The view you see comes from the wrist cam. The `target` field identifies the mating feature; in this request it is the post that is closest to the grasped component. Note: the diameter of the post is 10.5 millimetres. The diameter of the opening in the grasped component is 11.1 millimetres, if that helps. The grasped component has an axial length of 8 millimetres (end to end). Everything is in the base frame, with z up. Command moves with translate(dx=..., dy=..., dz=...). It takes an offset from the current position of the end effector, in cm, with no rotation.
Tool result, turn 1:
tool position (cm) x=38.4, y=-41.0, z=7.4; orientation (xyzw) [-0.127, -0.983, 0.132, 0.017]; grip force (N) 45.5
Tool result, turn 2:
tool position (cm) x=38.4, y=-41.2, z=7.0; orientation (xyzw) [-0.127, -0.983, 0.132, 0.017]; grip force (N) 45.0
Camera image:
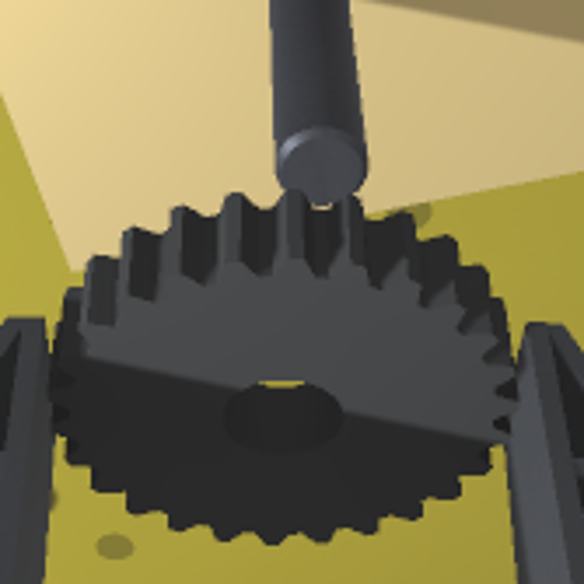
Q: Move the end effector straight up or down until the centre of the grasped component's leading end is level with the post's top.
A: translate(dx=0.0, dy=0.0, dz=-3.0)
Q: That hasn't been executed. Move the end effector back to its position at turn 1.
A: translate(dx=0.0, dy=0.2, dz=0.4)
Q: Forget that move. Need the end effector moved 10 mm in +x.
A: translate(dx=1.0, dy=0.0, dz=0.0)
